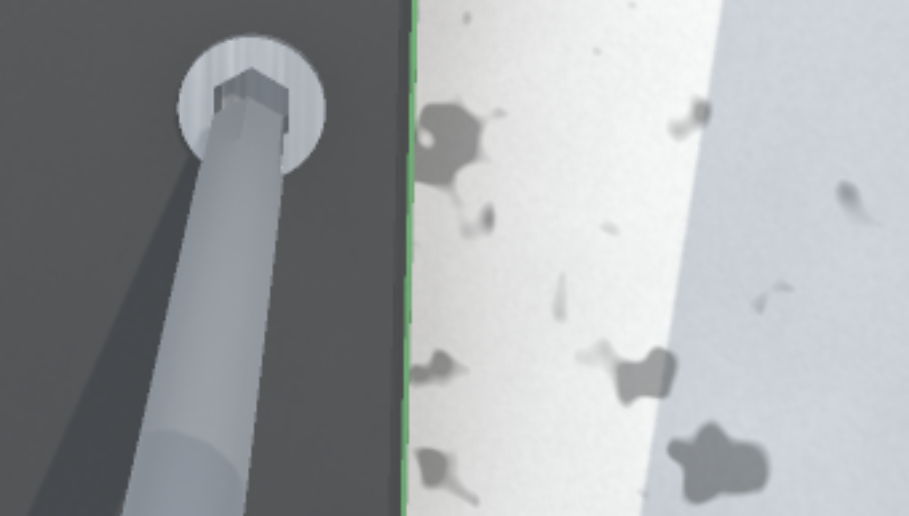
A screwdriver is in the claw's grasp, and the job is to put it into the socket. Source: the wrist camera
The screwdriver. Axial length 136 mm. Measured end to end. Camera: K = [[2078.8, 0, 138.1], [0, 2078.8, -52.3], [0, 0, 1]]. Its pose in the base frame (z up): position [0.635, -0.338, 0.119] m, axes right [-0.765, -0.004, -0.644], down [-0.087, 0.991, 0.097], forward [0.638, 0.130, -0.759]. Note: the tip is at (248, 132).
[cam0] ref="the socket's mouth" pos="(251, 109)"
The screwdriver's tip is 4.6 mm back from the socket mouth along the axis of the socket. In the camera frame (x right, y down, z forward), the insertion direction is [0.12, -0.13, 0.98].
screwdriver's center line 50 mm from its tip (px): (196, 440)
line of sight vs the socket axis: 12 degrees
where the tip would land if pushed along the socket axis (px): (252, 120)
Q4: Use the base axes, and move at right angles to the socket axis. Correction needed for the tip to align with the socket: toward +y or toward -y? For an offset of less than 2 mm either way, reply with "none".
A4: none
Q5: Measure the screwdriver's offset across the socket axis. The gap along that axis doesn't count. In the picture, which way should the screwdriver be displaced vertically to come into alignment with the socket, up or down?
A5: Up
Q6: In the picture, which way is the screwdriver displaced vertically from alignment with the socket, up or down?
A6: Down
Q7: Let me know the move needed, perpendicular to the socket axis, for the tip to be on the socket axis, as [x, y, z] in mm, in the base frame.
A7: [0.1, -0.9, 0.0]
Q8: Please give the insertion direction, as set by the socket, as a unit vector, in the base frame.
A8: [0.55, 0.00, -0.84]
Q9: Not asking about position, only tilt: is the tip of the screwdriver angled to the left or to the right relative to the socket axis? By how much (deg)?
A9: 0 degrees
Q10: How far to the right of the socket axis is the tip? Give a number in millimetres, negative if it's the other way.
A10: +0.1
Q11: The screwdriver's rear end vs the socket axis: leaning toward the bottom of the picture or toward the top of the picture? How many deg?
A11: down, 8 degrees
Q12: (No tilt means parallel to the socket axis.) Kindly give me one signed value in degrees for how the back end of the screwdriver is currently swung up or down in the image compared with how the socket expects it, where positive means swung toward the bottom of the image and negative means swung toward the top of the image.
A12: +8°
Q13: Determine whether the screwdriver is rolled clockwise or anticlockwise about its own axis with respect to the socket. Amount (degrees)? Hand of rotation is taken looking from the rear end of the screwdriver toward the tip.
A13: 0 degrees
